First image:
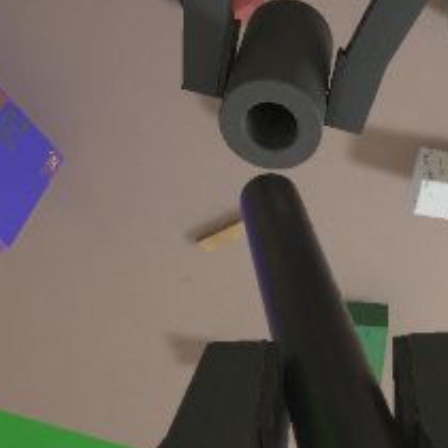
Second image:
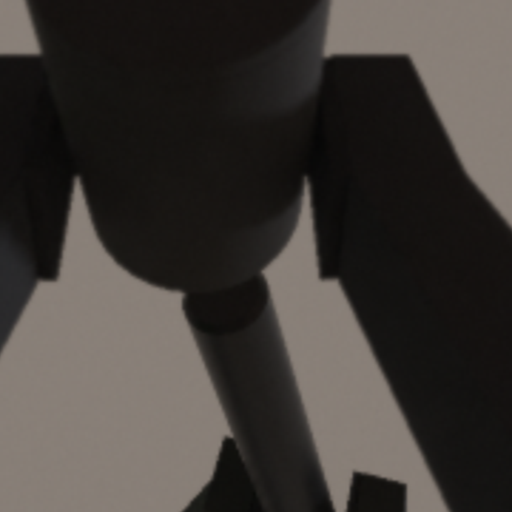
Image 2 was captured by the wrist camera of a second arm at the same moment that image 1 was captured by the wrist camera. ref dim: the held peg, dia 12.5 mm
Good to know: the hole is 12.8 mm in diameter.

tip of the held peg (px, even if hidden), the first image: [269, 199]
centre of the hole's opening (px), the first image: [270, 127]
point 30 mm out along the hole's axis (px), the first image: [253, 206]
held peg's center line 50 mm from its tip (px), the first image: [312, 333]
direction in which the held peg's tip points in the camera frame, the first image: [-0.26, -0.54, 0.80]
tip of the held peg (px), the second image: [223, 292]
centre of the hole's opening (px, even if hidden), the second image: [195, 190]
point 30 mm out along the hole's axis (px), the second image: [202, 285]
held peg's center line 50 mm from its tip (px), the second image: [285, 468]
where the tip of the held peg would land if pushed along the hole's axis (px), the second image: [221, 202]
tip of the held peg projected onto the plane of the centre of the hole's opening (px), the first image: [284, 125]
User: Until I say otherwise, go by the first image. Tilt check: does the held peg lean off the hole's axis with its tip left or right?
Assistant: left
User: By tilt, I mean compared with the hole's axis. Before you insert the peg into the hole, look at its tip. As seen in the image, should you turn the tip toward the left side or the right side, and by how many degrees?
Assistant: The right side, 11 degrees
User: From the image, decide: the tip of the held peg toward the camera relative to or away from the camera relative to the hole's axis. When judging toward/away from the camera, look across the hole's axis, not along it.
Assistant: toward
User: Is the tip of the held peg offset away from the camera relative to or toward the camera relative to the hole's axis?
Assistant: toward
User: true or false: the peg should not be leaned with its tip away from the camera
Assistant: true
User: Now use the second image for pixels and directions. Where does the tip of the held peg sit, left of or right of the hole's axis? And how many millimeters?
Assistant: right, 2.9 mm
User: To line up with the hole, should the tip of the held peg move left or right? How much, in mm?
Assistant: left, 2.9 mm
